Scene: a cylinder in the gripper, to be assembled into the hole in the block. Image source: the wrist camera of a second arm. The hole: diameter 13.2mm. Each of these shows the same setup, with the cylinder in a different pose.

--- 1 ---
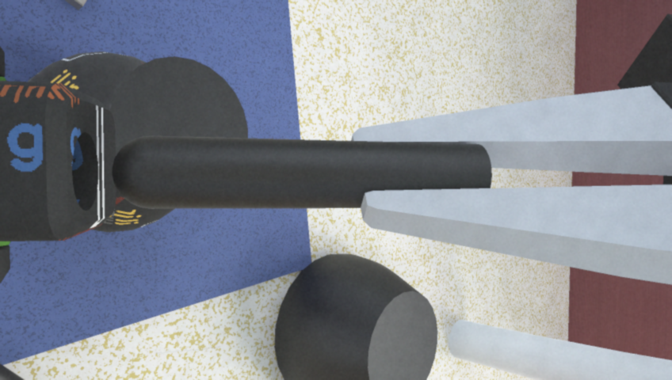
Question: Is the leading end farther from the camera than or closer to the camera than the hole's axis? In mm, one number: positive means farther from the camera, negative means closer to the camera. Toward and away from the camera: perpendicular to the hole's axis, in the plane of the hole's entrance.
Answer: 0.0
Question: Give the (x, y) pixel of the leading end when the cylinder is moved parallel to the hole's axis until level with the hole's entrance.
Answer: [86, 171]
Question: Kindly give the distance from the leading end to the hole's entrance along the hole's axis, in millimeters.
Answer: 4.3

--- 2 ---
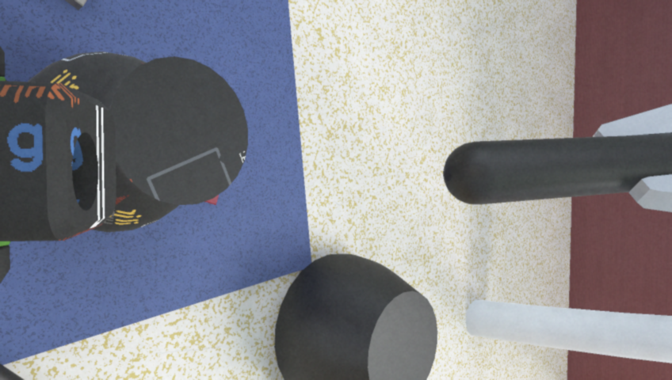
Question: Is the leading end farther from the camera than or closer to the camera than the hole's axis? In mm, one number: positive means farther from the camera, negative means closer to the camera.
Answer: 0.2
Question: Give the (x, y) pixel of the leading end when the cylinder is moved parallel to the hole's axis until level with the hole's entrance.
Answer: [86, 170]
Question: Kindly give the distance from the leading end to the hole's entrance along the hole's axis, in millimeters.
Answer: 65.2
